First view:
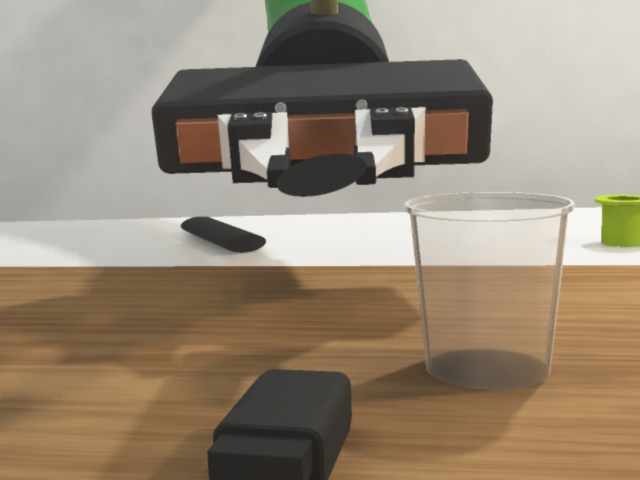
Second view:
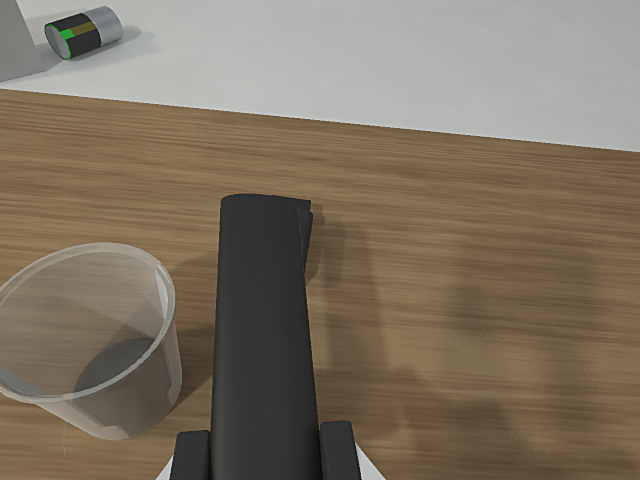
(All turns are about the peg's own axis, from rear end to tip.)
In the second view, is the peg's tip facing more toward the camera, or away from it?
away

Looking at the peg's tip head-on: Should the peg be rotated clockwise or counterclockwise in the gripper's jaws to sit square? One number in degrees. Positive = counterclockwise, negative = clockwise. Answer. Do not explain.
-11

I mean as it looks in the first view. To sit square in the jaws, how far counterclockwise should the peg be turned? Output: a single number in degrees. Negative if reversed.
-11

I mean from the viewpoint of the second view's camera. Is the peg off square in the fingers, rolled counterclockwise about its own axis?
no
